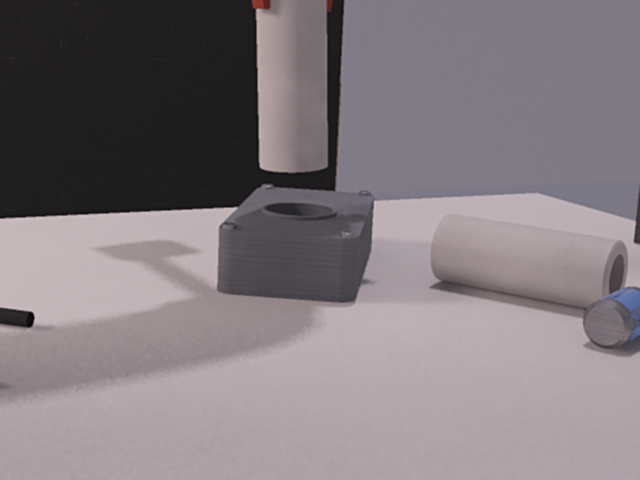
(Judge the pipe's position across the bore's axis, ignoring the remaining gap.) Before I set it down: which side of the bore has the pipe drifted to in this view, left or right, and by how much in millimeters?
Left, 3.8 millimeters

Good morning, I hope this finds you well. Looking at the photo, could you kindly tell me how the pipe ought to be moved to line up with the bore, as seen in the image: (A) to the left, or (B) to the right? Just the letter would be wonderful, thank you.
B

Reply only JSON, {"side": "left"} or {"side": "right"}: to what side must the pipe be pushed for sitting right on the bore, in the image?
{"side": "right"}

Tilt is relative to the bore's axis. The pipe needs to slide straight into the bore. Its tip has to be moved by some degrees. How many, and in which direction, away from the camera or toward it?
2.1 degrees, toward the camera.

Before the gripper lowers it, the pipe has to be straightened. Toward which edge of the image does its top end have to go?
Right
